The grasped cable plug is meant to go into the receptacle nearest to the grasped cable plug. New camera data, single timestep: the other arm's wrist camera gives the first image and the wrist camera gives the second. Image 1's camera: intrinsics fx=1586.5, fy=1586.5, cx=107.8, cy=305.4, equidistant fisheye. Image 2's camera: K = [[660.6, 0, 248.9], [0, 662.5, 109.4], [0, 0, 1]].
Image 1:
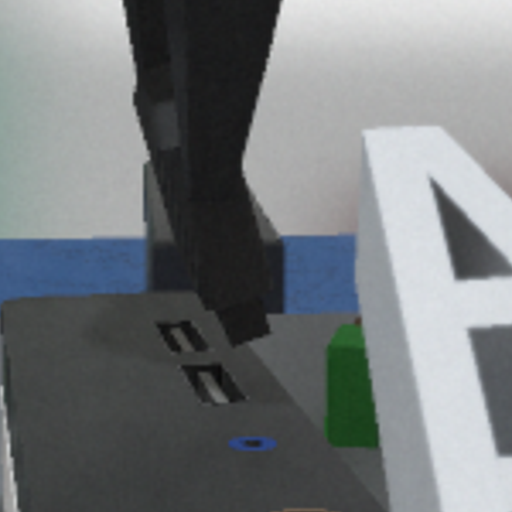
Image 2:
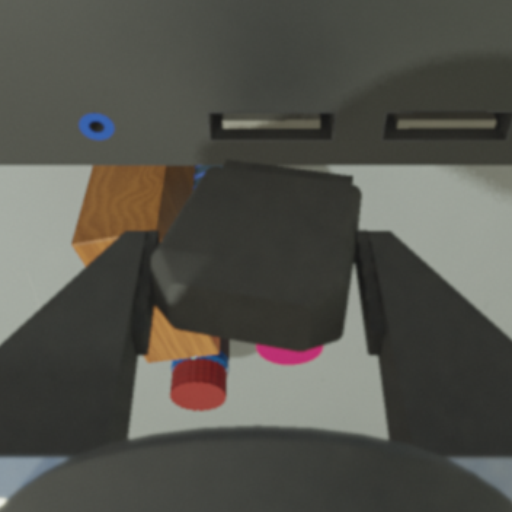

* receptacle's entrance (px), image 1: (212, 382)
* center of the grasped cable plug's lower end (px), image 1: (235, 309)
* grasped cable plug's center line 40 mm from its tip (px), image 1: (183, 127)
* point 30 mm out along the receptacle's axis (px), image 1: (211, 233)
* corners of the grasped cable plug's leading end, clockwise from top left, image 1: (202, 286), (239, 274), (271, 335), (231, 348)
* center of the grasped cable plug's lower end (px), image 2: (288, 182)
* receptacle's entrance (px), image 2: (271, 126)
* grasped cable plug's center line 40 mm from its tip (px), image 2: (250, 285)
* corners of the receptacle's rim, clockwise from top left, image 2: (208, 112), (335, 112), (332, 139), (210, 139)
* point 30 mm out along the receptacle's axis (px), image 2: (274, 218)
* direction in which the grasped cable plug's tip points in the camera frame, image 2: [0.23, -0.36, 0.90]
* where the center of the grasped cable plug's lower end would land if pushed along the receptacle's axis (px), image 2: (286, 142)
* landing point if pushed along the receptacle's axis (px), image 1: (235, 377)

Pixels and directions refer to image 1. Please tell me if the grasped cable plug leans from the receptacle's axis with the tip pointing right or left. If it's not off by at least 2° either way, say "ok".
right

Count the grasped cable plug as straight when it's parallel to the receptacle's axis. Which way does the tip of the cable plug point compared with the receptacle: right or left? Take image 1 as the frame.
Right

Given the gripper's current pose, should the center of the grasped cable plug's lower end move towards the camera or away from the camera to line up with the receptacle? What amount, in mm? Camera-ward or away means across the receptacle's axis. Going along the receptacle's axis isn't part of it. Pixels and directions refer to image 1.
towards, 4.6 mm

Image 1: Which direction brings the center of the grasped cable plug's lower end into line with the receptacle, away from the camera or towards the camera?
towards

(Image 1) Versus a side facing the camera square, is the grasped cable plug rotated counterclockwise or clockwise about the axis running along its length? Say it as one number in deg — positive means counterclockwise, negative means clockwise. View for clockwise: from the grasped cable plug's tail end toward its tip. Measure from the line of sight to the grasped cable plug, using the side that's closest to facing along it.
5

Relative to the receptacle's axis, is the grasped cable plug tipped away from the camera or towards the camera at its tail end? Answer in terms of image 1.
towards
